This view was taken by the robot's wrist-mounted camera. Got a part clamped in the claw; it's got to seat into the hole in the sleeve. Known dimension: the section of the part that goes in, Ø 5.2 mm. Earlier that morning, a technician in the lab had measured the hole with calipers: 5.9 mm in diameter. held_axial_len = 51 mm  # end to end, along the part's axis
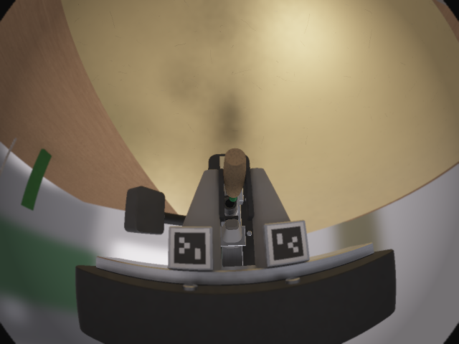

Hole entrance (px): (229, 203)
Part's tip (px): (233, 198)
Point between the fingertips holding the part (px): (233, 172)
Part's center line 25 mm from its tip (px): (233, 183)
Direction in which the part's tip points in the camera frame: [0.00, 0.46, 0.89]
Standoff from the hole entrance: 0.8 mm
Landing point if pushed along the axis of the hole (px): (233, 198)
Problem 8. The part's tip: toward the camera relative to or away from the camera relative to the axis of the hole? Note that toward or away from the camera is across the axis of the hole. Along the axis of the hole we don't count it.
Away
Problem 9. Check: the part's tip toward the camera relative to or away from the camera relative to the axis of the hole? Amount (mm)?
Away, 3.4 mm
